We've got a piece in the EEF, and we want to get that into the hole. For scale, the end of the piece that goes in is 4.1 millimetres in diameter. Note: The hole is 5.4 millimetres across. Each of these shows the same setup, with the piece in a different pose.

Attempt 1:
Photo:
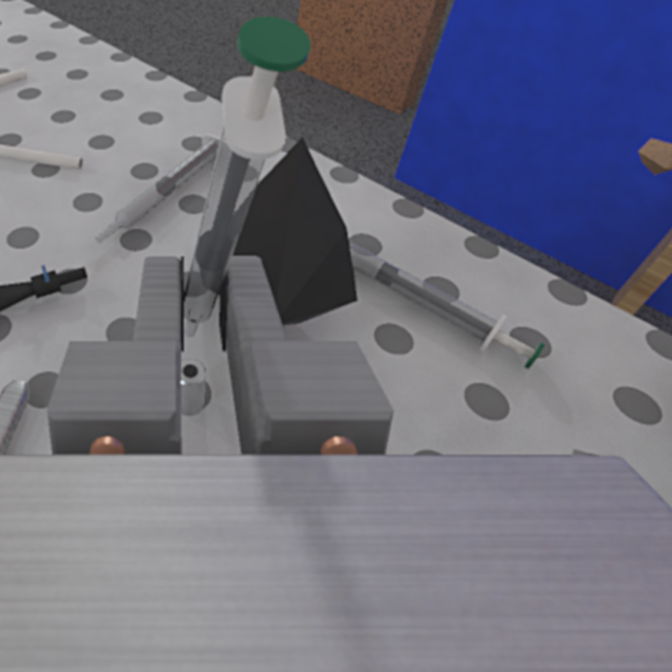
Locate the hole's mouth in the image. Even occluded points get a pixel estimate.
(190, 371)

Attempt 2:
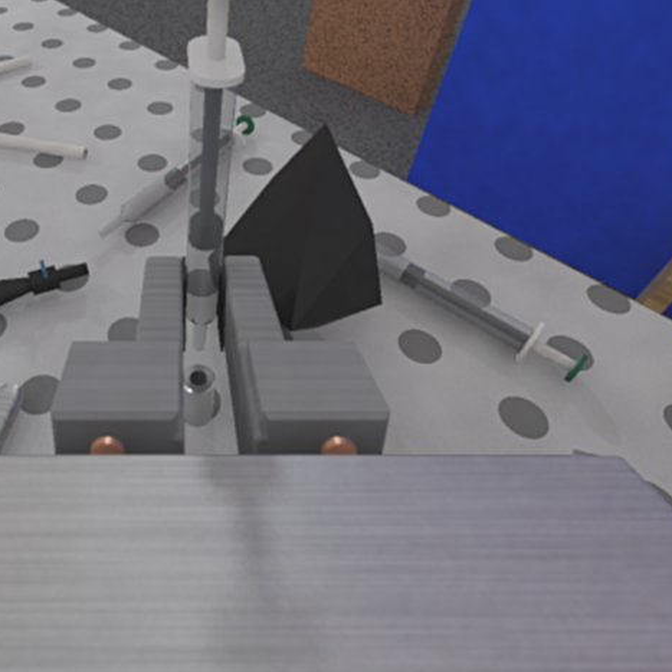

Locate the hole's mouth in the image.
(198, 378)

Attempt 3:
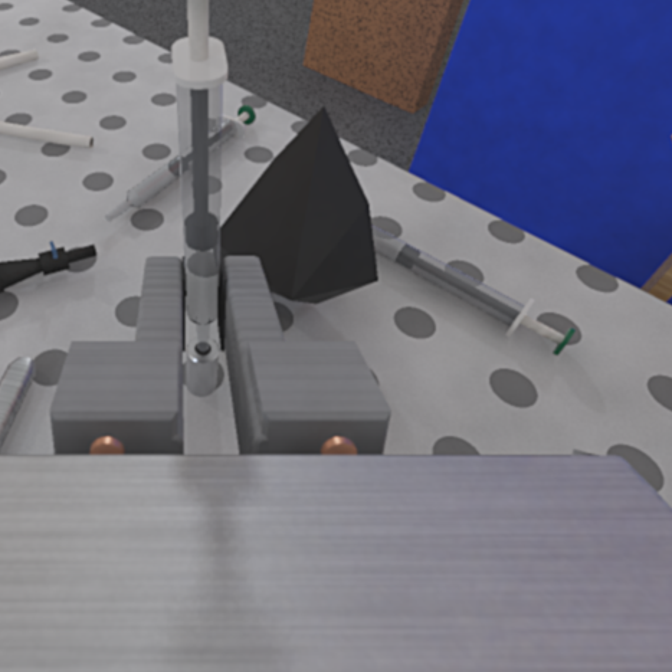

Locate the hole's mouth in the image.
(202, 348)

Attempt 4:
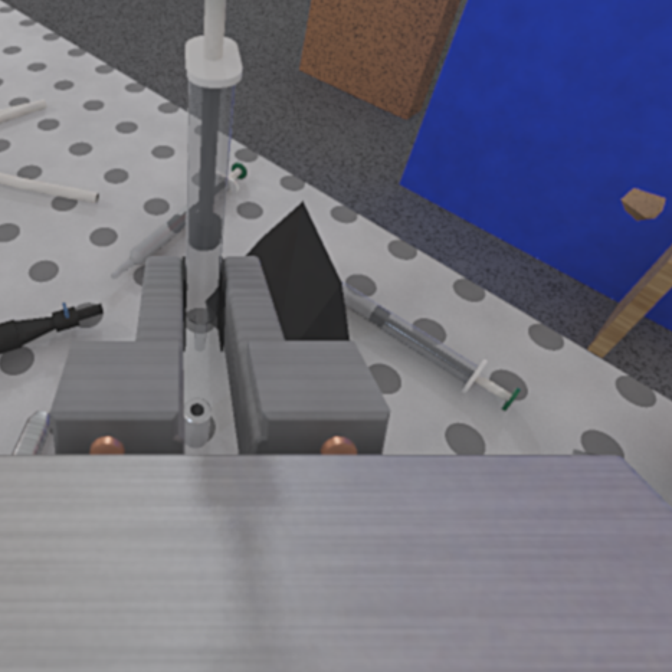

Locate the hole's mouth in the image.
(197, 409)

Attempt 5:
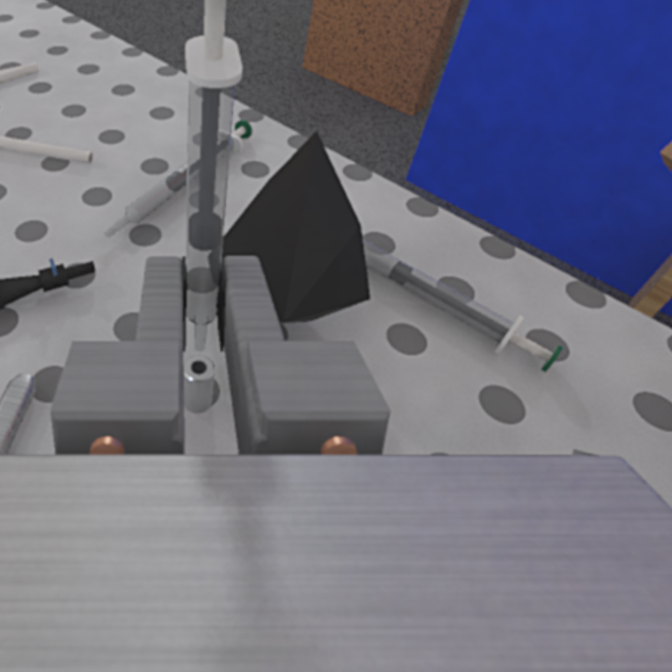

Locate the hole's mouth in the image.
(198, 367)
